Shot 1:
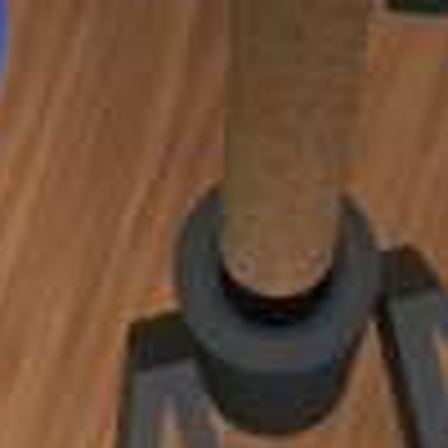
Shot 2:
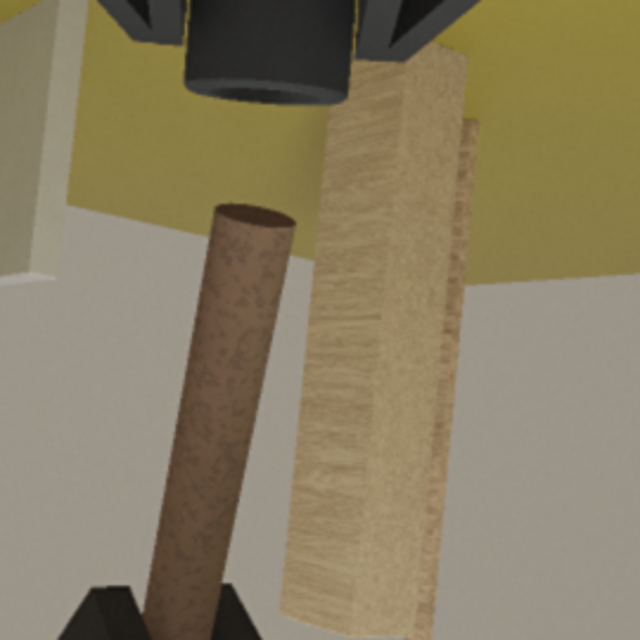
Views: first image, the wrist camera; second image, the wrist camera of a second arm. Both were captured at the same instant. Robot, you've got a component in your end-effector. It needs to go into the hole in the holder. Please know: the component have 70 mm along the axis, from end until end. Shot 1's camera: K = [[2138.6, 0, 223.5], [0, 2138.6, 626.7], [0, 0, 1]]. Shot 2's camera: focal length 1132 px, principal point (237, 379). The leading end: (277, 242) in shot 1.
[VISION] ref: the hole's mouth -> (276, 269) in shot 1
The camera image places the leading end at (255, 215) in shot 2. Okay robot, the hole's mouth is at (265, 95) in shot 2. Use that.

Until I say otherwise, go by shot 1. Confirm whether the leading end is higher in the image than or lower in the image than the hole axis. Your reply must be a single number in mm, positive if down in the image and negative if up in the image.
0.0
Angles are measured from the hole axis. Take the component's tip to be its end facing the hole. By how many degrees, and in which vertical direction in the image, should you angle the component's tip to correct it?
15° up
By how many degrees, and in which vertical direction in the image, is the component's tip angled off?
15° down
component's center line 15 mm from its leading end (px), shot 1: (288, 128)
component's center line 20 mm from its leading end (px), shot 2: (216, 421)
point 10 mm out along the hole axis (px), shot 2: (256, 213)
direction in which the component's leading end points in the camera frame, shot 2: [0.18, -0.91, -0.37]
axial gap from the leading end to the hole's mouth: 10.2 mm
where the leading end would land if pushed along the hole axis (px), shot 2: (265, 95)
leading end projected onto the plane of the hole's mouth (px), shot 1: (276, 269)
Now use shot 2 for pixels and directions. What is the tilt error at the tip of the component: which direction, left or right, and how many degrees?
Right, 6°
